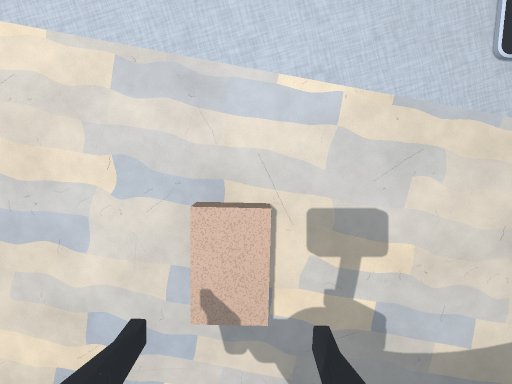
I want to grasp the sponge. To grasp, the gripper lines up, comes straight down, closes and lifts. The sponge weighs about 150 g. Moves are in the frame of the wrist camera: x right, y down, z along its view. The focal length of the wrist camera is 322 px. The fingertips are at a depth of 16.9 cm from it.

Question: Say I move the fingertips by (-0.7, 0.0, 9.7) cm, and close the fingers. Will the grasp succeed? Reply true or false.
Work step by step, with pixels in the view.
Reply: Open fingertips: (178, 281) and (283, 285)
Their height above the table: 3.3 cm
Way in: clear.
Between the pads: nothing. They close 0.5 cm short of it.
Answer: false

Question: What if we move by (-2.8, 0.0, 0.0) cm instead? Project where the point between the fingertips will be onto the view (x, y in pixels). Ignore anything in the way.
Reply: (175, 334)

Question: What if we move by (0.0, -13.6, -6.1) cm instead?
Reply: (213, 9)

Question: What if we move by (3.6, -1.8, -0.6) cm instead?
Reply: (299, 304)

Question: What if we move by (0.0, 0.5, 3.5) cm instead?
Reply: (234, 317)
